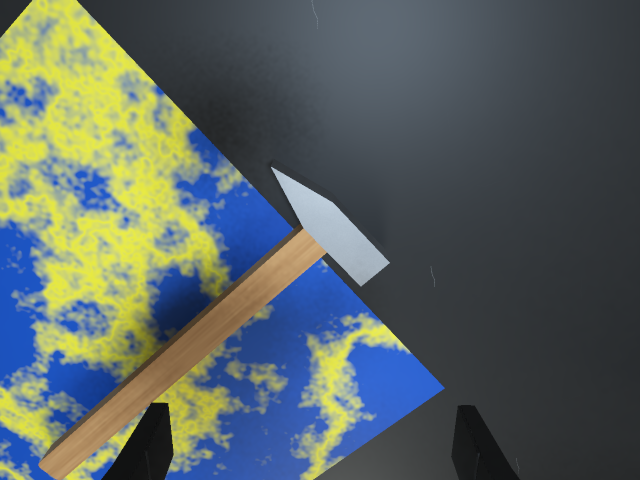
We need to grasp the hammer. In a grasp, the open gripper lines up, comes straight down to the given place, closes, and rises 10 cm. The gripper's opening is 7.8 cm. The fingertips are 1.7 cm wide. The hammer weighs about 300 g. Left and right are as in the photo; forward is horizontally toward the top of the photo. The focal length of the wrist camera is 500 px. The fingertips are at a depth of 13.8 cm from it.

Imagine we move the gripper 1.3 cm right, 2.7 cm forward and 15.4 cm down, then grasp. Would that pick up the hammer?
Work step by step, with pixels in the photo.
Open fingertips: [267, 193] and [409, 194]
Their height above the table: 1.8 cm
Way in: clear.
The fingers overlap it by 0.4 cm from their tips.
Width at the pads: 2.8 cm
Once gripped, the pads press on it about 15° from head-on.
Weight: about 300 g
Center of mass: [306, 250], 3.5 cm horizontally from the middle of where it's gripped
The pads can hold that.
Answer: Yes

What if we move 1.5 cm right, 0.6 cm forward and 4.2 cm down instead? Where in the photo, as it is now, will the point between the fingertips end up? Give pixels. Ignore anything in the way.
[355, 332]
